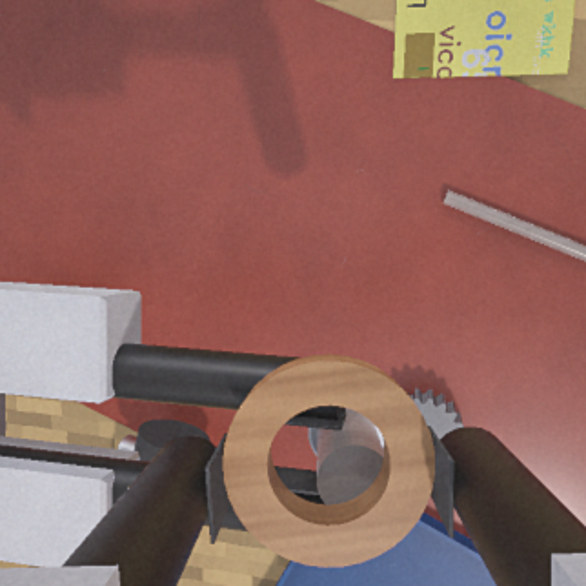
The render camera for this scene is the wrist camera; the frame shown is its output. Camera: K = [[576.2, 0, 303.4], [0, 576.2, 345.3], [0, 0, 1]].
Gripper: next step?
Move the held object 4.3 mm right and 7.3 mm away from the camera. Then guide it straight on.
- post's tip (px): x=354, y=481
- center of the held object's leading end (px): x=327, y=450
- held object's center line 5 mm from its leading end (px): x=328, y=458
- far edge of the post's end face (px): x=358, y=517
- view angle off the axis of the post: 21°
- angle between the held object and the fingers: 2°
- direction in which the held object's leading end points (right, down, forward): [0.02, -0.11, 0.99]
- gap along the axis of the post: 2.4 mm
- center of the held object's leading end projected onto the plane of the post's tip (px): x=327, y=446
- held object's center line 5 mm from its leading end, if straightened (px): x=328, y=459
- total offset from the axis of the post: 8.5 mm
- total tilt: 2°
